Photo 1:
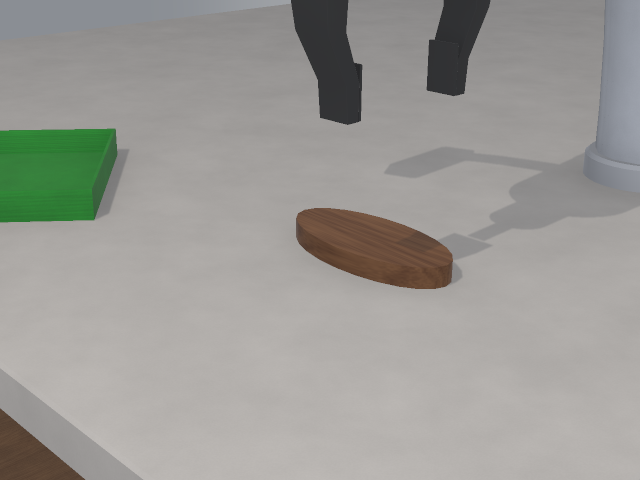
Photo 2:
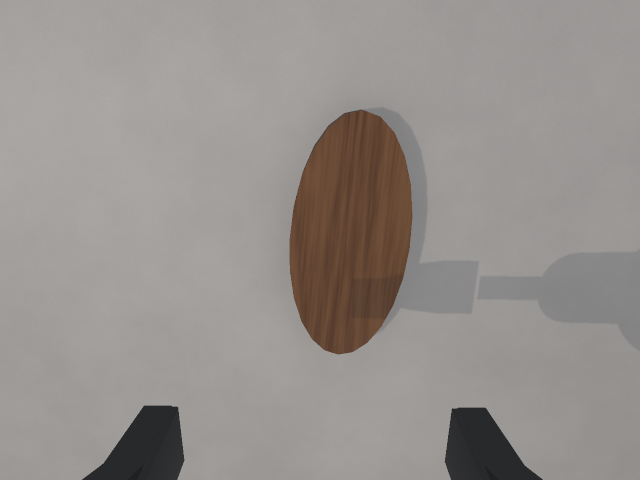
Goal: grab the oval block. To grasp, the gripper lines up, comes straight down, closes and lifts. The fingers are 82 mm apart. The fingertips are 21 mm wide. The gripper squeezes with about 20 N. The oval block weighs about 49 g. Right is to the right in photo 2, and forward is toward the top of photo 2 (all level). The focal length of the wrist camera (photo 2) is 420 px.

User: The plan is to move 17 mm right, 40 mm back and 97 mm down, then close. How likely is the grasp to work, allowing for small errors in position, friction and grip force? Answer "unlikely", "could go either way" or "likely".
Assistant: unlikely

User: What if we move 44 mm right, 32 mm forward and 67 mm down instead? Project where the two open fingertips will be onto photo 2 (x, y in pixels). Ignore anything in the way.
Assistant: (323, 258) and (511, 260)

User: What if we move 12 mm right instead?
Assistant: (220, 433) and (485, 434)

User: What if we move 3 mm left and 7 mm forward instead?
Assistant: (170, 415) and (440, 416)

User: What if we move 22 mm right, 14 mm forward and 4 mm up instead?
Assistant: (247, 403) and (531, 405)
